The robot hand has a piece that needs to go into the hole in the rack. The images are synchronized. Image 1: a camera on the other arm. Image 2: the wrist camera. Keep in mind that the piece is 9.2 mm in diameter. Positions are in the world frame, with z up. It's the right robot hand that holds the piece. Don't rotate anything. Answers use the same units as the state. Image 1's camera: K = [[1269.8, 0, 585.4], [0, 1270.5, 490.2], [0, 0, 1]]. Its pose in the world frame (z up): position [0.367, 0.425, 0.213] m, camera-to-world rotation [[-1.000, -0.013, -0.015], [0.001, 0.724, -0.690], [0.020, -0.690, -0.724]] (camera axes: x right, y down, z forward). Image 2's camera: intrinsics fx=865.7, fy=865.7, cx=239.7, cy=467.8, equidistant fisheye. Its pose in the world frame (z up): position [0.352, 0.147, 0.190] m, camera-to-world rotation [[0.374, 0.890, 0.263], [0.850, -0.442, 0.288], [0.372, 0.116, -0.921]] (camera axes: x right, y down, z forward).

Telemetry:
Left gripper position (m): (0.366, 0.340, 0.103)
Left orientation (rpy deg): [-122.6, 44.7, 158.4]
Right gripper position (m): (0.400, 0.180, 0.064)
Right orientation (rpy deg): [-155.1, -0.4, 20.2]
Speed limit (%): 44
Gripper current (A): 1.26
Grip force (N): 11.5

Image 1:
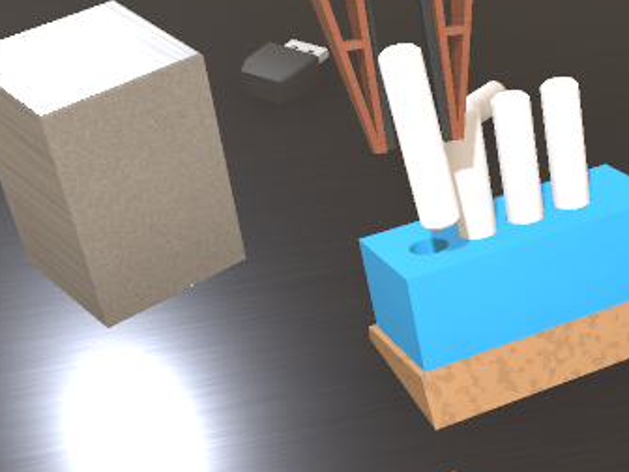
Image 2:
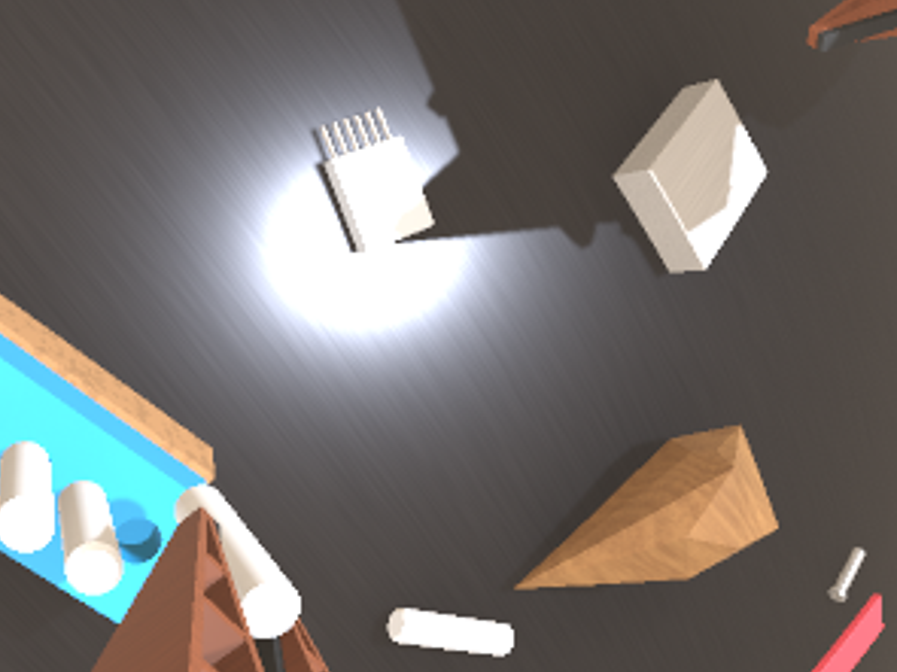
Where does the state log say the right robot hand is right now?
(0.400, 0.180, 0.064)
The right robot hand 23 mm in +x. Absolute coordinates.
(0.423, 0.180, 0.064)
